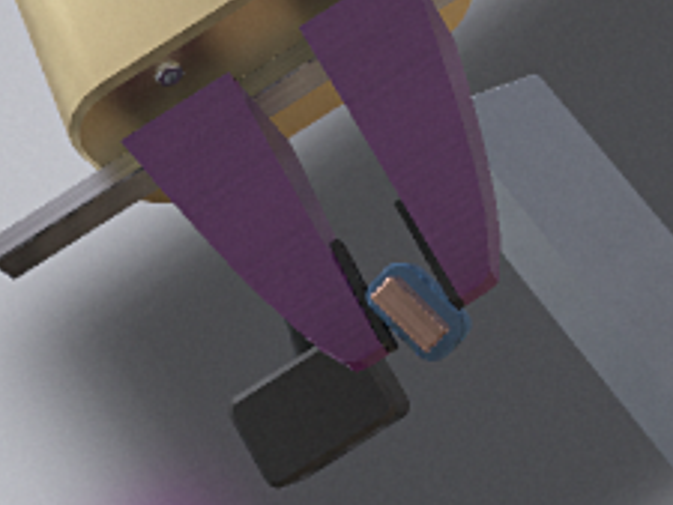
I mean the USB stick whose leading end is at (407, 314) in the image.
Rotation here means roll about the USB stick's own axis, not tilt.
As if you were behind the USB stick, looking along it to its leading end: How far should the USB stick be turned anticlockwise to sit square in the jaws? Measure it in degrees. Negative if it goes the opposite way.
13
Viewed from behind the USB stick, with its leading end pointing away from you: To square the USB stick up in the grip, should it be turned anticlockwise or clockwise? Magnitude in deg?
anticlockwise, 13 degrees
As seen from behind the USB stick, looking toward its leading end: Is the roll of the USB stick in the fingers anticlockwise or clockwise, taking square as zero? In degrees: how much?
clockwise, 13 degrees
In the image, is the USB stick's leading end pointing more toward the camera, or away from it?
toward
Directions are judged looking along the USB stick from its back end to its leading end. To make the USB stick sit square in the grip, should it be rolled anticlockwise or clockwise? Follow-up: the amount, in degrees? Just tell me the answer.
anticlockwise, 13 degrees
